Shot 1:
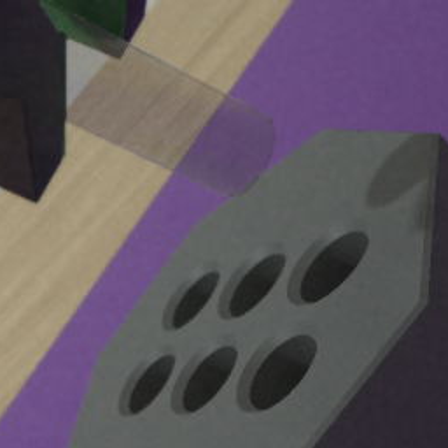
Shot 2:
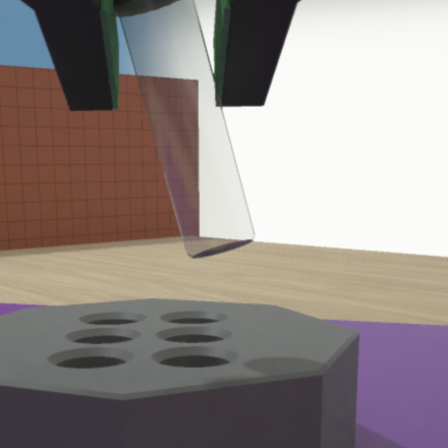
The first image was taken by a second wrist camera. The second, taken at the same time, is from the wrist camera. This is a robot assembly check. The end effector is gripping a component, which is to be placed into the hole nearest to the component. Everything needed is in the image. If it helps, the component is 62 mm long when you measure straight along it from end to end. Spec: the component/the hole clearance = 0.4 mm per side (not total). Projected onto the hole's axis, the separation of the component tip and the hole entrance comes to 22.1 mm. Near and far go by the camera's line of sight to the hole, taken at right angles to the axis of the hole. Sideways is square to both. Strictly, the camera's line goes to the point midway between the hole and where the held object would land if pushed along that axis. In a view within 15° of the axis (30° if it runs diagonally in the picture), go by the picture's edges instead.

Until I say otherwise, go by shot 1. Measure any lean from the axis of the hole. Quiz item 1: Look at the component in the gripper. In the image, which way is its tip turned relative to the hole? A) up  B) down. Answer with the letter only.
A
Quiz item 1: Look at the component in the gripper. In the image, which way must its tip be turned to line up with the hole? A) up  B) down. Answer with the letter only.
B
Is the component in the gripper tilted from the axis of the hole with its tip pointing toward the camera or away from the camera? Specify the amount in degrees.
away, 9°
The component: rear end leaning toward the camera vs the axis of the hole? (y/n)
yes
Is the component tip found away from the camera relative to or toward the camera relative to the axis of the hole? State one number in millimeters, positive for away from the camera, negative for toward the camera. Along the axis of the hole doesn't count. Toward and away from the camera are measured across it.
3.5
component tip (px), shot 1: [249, 158]
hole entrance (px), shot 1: [327, 261]
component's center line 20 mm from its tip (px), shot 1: [150, 109]
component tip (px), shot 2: [222, 248]
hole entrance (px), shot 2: [194, 356]
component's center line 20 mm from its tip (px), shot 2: [195, 150]
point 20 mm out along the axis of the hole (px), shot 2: [193, 259]
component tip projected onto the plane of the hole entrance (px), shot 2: [222, 355]
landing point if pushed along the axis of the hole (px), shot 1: [338, 235]
